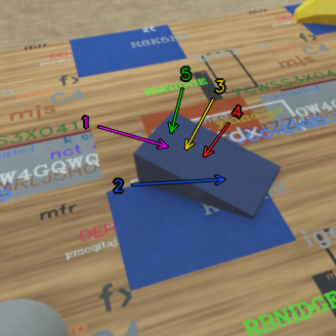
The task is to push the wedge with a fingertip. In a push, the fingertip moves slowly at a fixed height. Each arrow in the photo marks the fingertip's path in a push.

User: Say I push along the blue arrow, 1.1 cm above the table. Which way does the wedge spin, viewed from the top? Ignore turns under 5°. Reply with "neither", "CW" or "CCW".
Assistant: CCW
